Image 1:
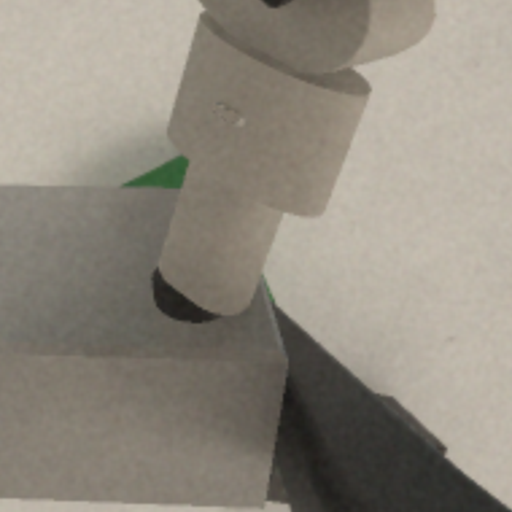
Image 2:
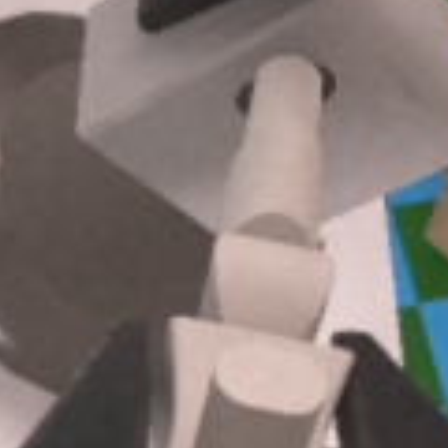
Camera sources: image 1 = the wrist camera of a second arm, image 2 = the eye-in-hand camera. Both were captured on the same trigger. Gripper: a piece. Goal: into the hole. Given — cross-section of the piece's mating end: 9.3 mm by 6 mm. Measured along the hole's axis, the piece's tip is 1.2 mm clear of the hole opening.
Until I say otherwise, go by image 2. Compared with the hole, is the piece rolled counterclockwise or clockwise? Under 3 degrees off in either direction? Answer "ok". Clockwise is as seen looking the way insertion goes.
Counterclockwise
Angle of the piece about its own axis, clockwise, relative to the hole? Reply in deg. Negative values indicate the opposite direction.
-41.4
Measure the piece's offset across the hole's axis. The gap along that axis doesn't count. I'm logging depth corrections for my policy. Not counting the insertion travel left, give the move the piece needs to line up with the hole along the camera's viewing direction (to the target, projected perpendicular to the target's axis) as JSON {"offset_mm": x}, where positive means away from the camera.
{"offset_mm": 1.4}
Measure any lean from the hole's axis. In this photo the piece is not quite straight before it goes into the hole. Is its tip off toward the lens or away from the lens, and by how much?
Away from the lens, 8.4°
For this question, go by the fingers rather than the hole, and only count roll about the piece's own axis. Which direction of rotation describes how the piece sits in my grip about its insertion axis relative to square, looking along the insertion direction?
Clockwise
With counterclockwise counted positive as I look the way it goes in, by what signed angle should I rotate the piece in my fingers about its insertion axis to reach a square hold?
5.6°
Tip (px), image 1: (202, 285)
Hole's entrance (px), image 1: (188, 290)
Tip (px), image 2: (285, 93)
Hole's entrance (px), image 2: (285, 93)
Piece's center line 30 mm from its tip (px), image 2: (253, 343)
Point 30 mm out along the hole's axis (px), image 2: (290, 373)
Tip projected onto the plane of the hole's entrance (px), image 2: (285, 83)
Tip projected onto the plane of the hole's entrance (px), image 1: (201, 296)
